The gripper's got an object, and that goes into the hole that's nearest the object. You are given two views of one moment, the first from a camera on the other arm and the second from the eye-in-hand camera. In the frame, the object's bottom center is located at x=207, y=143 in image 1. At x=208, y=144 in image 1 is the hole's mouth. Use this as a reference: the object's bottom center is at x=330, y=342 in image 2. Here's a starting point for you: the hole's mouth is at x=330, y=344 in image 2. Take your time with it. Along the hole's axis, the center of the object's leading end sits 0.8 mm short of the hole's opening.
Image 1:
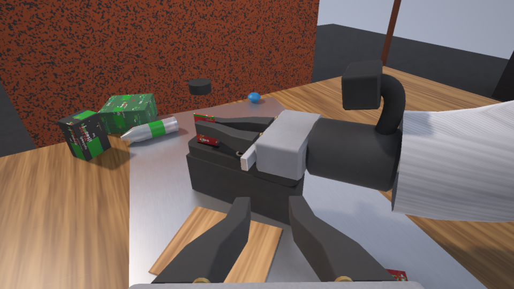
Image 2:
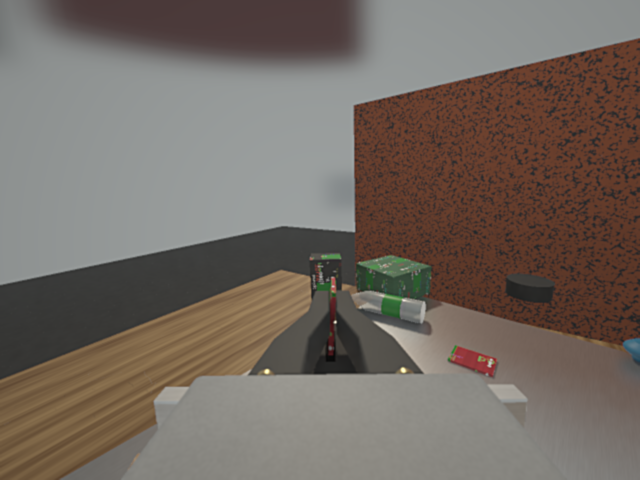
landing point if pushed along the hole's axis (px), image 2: x=330, y=343
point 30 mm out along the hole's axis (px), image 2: x=328, y=291

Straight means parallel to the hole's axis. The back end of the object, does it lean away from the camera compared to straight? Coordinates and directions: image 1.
Yes

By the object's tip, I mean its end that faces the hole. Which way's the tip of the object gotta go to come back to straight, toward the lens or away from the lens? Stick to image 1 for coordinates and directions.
Away
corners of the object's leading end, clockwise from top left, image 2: x=328, y=330, x=332, y=331, x=333, y=355, x=328, y=355

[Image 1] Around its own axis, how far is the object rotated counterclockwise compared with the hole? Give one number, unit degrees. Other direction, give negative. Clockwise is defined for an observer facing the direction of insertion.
1
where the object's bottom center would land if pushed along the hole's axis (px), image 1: x=207, y=143

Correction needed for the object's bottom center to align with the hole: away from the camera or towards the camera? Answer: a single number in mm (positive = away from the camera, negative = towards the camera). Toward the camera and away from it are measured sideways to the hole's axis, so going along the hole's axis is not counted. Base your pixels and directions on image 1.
-0.9
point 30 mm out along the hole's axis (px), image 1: x=205, y=118
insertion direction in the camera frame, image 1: [0.01, 0.84, 0.54]
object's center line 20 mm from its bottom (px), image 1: x=205, y=125
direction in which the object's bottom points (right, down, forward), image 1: [0.03, 0.88, 0.47]

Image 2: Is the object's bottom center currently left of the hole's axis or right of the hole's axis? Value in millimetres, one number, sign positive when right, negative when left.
0.1

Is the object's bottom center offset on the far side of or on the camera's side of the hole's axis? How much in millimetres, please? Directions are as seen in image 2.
1.3 mm to the far side
